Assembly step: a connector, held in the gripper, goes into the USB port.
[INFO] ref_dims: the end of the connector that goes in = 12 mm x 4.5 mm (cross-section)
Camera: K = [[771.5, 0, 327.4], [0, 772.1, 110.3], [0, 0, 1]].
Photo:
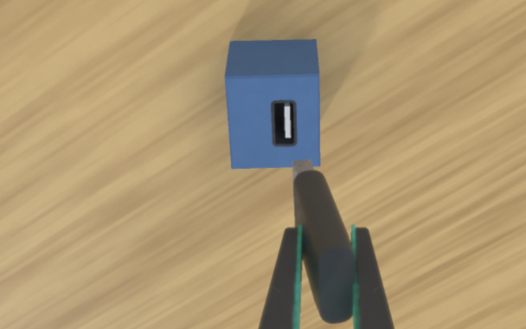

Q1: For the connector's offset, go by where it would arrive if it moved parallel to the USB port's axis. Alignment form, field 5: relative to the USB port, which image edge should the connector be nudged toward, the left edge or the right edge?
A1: Left edge
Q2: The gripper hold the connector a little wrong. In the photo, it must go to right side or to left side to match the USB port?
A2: Left side
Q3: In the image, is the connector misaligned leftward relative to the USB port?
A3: No
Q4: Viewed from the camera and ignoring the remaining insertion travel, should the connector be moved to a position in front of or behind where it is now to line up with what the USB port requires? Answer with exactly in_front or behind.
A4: in_front
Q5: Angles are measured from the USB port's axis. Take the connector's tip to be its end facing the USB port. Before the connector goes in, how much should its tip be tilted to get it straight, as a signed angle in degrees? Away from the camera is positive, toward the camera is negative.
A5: -7°
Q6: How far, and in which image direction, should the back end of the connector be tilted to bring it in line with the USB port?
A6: 7° to the left
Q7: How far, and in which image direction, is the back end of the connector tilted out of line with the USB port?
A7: 7° to the right
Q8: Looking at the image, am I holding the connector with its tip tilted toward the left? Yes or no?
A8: Yes
